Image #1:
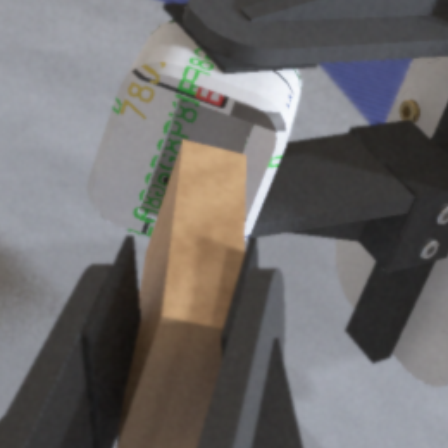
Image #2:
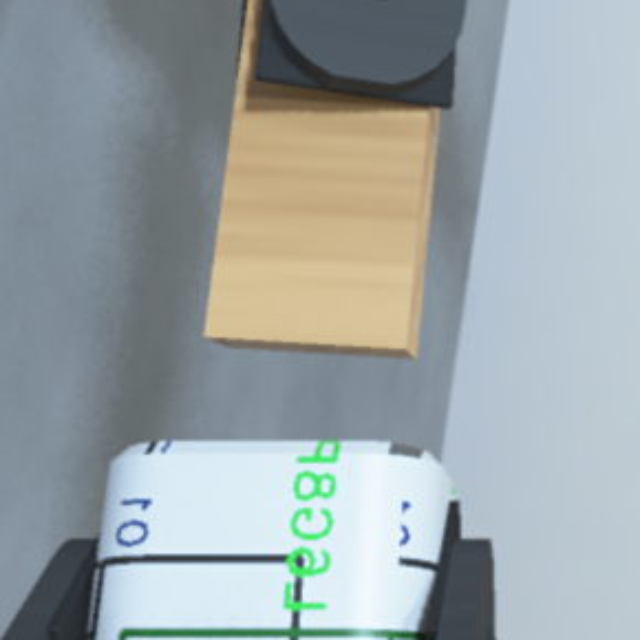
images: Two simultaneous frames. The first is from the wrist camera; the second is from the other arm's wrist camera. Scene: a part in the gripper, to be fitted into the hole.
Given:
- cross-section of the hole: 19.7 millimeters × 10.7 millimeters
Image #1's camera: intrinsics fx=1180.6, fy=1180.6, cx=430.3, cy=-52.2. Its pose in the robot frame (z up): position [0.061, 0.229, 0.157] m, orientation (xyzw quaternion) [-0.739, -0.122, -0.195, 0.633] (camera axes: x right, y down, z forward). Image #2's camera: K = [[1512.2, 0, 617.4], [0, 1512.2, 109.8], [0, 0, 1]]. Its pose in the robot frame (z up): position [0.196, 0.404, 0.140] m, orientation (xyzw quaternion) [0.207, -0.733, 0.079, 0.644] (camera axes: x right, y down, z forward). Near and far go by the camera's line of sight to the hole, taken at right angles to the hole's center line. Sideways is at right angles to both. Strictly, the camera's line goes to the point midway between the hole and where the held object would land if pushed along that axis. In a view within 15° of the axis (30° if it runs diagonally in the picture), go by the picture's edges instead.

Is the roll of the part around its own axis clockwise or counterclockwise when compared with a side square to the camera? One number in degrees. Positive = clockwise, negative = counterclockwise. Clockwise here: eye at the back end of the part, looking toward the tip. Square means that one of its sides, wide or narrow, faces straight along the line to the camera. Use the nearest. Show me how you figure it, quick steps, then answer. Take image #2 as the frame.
Across its tip, its midline runs from (215, 342) to (411, 354)
Square to the camera, that would run from (212, 340) to (411, 356)
So it's rolled about 10° clockwise
Answer: 10

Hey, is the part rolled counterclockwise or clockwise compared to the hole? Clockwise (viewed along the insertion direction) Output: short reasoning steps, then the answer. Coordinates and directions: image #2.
Across its tip, its midline runs from (215, 342) to (411, 354)
Matched to the hole, that would run from (216, 342) to (411, 354)
So it's rolled about 2° counterclockwise
Answer: Counterclockwise

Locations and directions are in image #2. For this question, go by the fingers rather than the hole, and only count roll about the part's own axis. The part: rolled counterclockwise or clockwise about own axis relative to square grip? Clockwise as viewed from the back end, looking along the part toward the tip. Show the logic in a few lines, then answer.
Across its tip, its midline runs from (215, 342) to (411, 354)
Square in the fingers, that would run from (213, 338) to (409, 357)
So it's rolled about 20° clockwise
Answer: Clockwise

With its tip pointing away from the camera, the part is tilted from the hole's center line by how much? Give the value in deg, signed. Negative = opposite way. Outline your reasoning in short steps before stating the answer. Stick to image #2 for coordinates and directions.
Tip at (313, 348)
20 mm back along its center line: (337, 130)
If it were straight, that would be at (330, 140)
The difference has a component of 13.0 px closer to the camera
At about 4.13 px/mm, that's 13.0 / 4.13 = 3.1 mm
Its back end leans asin(3.1 / 20) = 9° that way, so its tip points farther from the camera
Answer: 9

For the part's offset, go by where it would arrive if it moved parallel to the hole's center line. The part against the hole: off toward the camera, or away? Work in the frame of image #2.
toward the camera

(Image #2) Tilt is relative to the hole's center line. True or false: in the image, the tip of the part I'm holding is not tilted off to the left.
False

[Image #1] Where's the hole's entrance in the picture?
(194, 169)

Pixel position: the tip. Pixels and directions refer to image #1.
(195, 204)

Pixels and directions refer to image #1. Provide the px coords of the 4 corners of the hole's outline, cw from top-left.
(179, 97), (254, 124), (209, 238), (137, 213)

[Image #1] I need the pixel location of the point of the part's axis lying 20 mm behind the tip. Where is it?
(187, 298)

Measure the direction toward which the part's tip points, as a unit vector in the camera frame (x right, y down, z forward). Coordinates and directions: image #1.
[-0.14, -0.34, 0.93]

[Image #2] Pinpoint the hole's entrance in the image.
(291, 463)

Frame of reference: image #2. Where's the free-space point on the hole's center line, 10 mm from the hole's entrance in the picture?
(301, 350)

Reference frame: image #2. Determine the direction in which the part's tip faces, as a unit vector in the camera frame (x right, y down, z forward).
[-0.06, 0.96, -0.26]

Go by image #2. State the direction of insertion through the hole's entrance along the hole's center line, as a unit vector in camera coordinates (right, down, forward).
[0.00, 0.91, -0.41]

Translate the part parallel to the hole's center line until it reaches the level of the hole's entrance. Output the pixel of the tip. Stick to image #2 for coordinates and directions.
(304, 459)

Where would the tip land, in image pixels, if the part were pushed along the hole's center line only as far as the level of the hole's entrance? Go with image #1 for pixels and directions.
(210, 165)
